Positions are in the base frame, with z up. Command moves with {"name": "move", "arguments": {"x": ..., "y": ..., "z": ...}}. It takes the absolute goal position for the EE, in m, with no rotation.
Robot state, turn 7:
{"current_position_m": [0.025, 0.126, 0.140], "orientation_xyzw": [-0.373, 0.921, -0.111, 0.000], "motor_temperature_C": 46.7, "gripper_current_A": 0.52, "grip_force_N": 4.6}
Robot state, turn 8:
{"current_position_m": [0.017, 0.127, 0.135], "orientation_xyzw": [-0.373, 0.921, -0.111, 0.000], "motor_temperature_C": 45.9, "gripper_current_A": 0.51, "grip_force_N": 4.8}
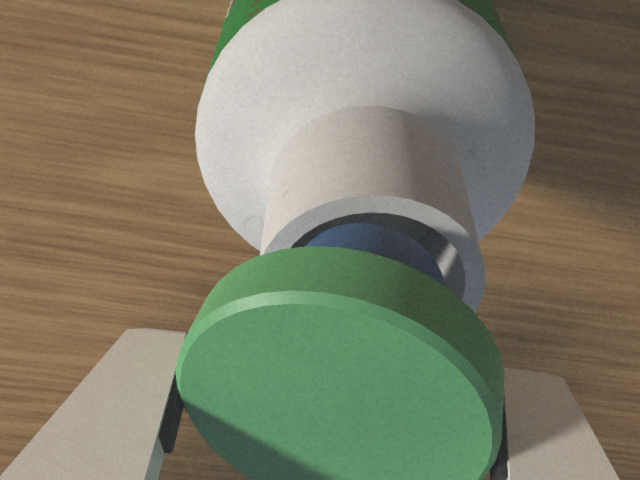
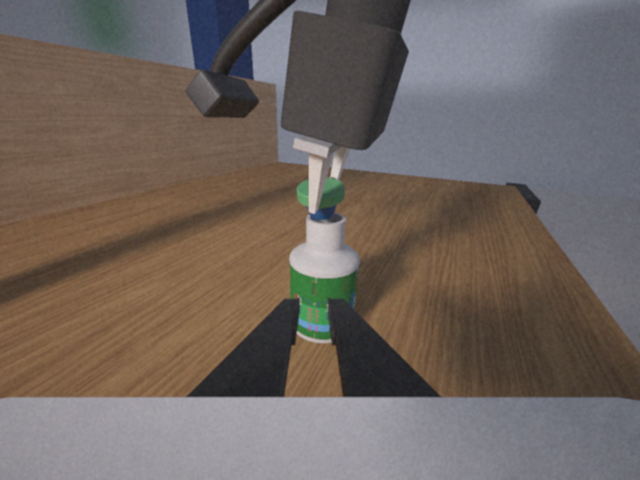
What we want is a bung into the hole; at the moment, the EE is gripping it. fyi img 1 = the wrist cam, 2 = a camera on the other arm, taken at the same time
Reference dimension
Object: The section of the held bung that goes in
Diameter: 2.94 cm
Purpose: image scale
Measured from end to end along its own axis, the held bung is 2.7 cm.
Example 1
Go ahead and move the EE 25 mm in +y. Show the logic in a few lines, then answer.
Now at [0.017, 0.127, 0.135]
Move by [0.000, 0.025, 0.000]
x: 0.017 + 0.000 = 0.017
y: 0.127 + 0.025 = 0.152
z: 0.135 + 0.000 = 0.135
So: {"name": "move", "arguments": {"x": 0.017, "y": 0.152, "z": 0.135}}
